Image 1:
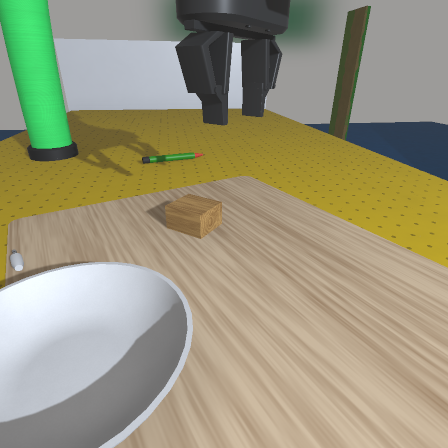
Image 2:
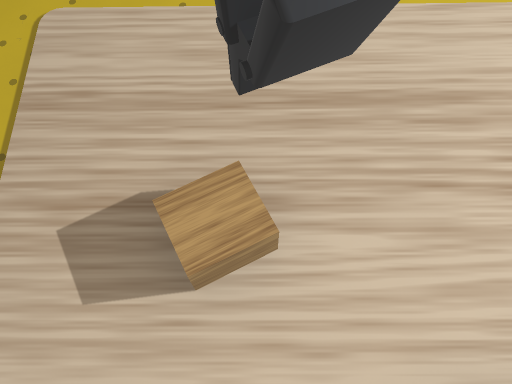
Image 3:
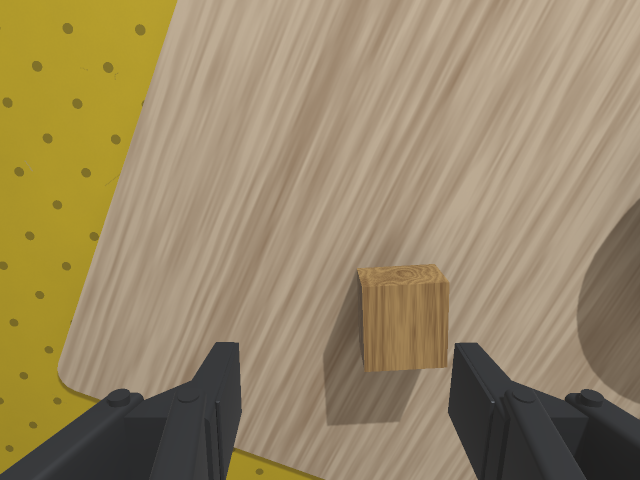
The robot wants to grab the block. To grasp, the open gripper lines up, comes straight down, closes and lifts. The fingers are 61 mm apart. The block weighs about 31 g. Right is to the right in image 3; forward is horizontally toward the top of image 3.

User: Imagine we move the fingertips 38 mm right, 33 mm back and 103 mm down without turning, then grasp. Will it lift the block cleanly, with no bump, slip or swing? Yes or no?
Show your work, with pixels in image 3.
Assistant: Open fingertips: (344, 320) and (459, 320)
Their height above the table: 9 mm
Way in: clear.
The fingers overlap it by 18 mm from their tips.
Width at the pads: 42 mm
Once gripped, the pads press on it head-on.
Weight: about 31 g
Center of mass: (400, 316), 4 mm horizontally from the middle of where it's gripped
The pads can hold that.
Answer: Yes
